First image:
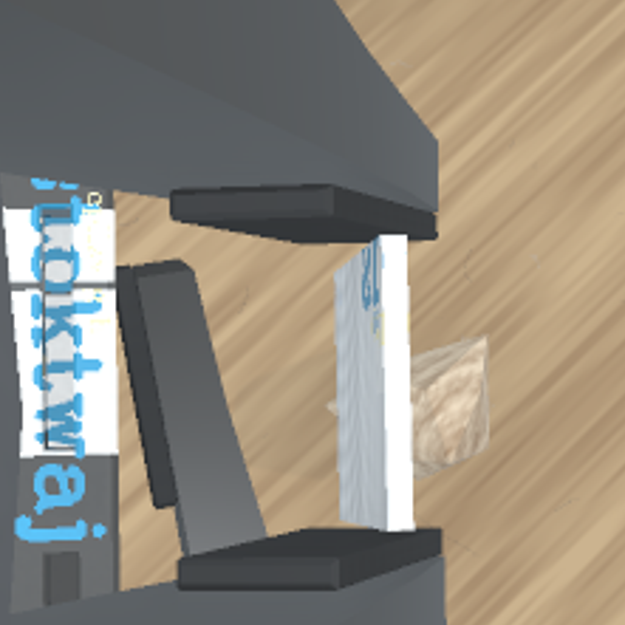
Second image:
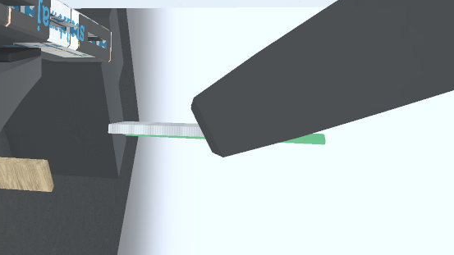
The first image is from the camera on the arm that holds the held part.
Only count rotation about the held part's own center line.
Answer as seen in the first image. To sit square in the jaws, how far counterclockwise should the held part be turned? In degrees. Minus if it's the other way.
0
